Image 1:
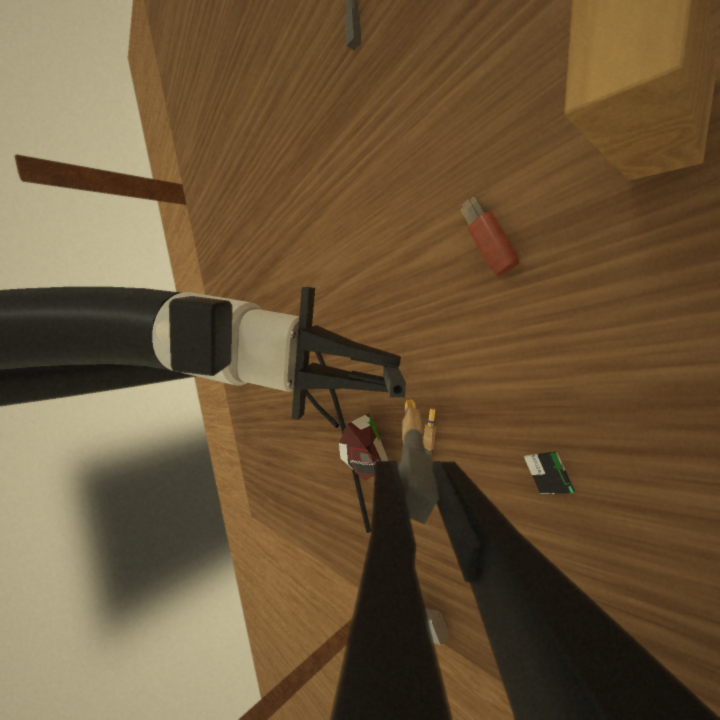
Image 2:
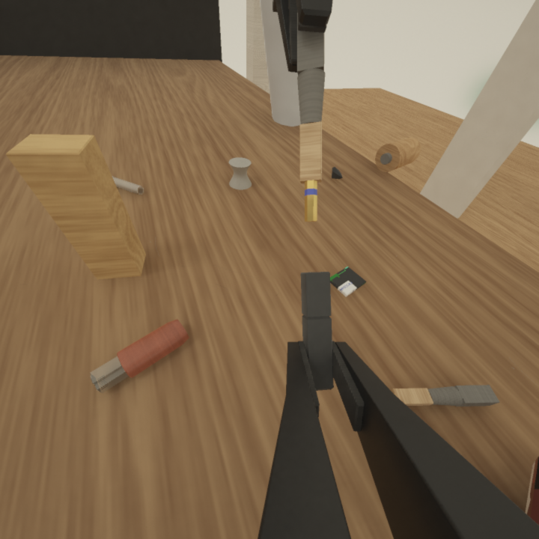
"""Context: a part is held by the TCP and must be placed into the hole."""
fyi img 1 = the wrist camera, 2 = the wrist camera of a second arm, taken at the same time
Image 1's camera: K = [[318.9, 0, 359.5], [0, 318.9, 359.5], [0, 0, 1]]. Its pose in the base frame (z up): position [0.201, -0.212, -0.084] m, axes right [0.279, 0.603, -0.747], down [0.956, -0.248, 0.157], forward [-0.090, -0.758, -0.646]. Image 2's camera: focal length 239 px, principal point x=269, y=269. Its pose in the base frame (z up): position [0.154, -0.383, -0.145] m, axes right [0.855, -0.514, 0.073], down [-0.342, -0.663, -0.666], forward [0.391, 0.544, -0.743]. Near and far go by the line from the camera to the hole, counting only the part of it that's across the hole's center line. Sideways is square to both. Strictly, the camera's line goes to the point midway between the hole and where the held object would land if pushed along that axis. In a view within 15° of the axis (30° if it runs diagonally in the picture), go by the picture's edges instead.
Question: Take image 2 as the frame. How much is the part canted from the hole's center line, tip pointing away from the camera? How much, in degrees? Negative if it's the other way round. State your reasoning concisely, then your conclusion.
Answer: Tip at x=310, y=221
50 mm back along its center line: x=311, y=90
If it were straight, that would be at x=306, y=102
The difference has a component of 12.0 px toward the camera
At about 1.79 px/mm, that's 12.0 / 1.79 = 6.7 mm
Its tail end leans asin(6.7 / 50) = 8° that way, so its tip points away from the camera
So: 8
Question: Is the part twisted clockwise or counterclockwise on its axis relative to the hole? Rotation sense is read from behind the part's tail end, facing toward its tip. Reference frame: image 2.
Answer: Clockwise
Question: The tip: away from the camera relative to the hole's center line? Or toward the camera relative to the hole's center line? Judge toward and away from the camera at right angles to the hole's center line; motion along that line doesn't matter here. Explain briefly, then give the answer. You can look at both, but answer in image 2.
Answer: Image 2: tip at x=310, y=221, hole at x=314, y=272
Image 1: tip at x=409, y=403, hole at x=397, y=389
Let g be the gap along the axis, d the offset away from image 2's camera, and s the offset to the right in image 2
s ≈ -1.0 mm
In image 2 it looks 21.1 mm out along the axis: 1.0 g = 21.1
In image 1 it looks 3.1 mm across the axis (right is positive): 0.77 d - 0.64 s = 3.1
Solving: g = 21.1 mm, d = 3.2 mm
So: Away
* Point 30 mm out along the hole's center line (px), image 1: x=406, y=410
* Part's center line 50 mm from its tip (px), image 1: x=413, y=454
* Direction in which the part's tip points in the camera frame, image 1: [0.12, -0.23, 0.96]
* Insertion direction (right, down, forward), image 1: [-0.01, -0.24, 0.97]
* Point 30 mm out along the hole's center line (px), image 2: x=312, y=197
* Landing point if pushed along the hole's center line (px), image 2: x=312, y=272
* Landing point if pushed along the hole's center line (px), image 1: x=403, y=389
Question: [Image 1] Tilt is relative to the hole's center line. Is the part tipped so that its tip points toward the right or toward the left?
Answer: Its tip points toward the right.
